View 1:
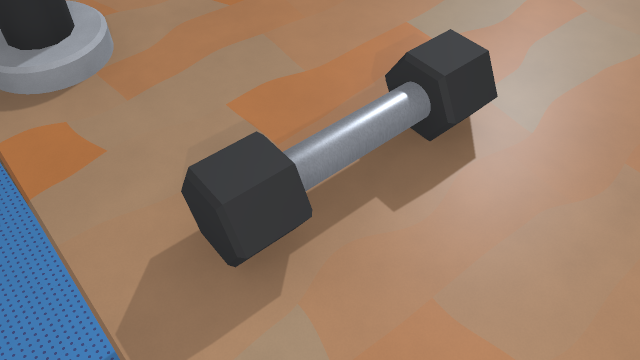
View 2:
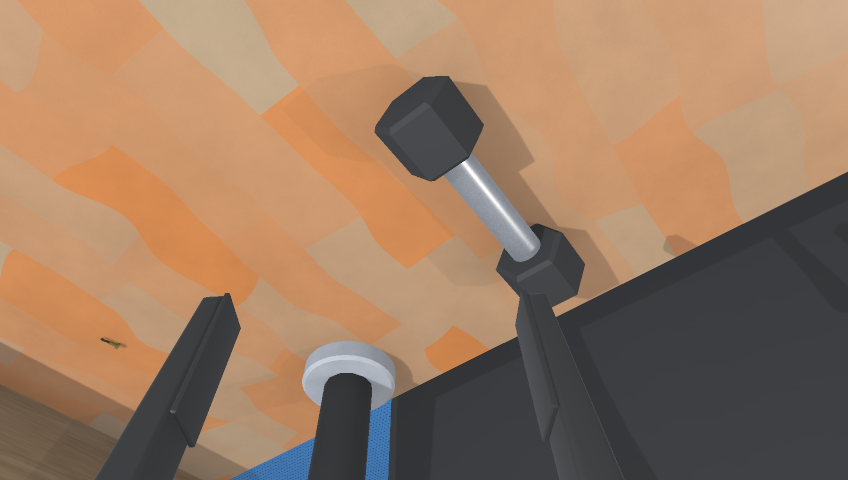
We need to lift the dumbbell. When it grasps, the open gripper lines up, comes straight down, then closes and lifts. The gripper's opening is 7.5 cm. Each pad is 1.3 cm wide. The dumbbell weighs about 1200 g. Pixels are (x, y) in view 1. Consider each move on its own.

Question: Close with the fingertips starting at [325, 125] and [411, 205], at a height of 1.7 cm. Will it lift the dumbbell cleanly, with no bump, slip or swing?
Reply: Yes

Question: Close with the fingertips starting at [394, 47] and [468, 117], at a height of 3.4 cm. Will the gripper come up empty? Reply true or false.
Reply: true

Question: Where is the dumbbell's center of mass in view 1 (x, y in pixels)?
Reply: [353, 137]

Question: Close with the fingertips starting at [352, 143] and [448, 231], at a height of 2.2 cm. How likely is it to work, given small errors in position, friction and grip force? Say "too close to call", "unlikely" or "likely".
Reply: unlikely

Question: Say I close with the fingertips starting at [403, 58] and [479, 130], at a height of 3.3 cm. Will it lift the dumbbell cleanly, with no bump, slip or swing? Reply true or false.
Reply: false

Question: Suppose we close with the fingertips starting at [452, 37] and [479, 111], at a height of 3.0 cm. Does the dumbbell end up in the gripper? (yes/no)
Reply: no

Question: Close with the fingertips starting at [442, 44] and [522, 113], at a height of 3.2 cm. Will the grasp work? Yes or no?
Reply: No

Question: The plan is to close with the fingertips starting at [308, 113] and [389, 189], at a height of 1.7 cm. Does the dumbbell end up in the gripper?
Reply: Yes.
